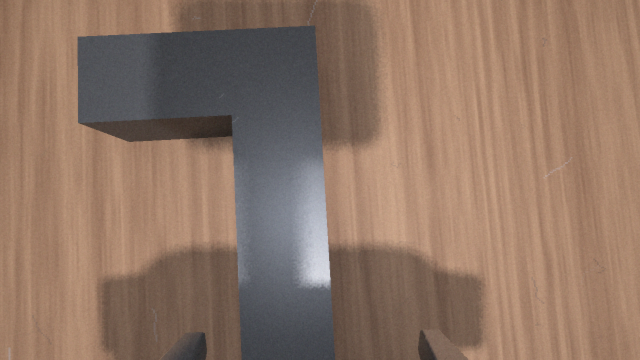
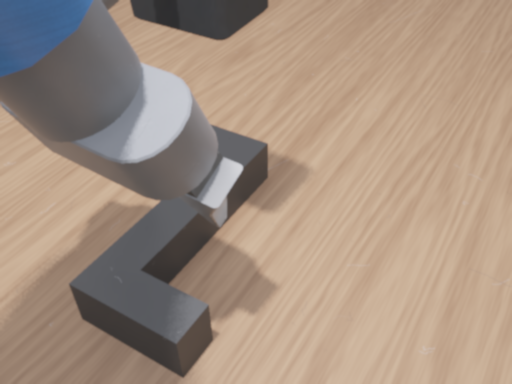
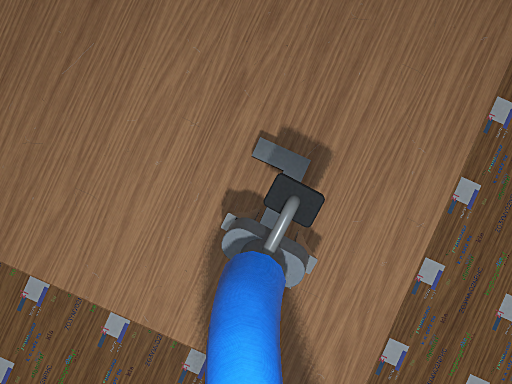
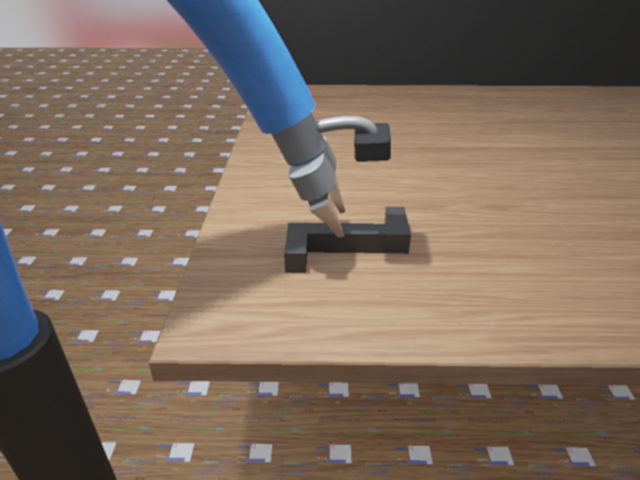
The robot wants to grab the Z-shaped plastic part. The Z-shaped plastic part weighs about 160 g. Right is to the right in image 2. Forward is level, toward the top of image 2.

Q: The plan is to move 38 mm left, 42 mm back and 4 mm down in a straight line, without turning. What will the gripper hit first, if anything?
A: Nothing
